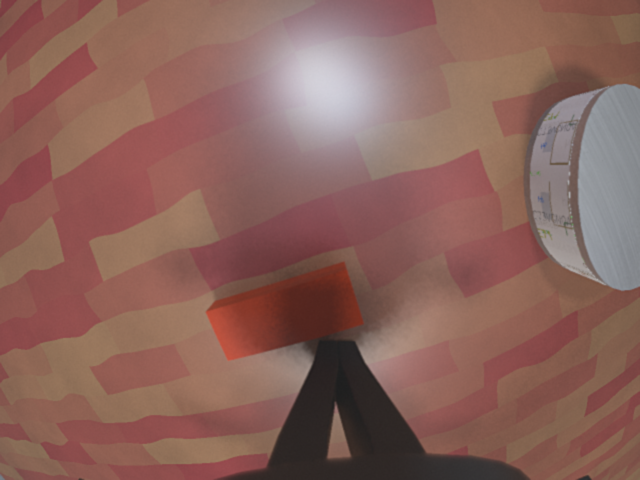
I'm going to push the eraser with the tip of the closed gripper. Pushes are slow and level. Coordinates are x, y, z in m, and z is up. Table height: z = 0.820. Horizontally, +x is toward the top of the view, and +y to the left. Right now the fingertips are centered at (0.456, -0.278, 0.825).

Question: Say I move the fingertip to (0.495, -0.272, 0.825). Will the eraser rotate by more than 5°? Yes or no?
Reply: Yes
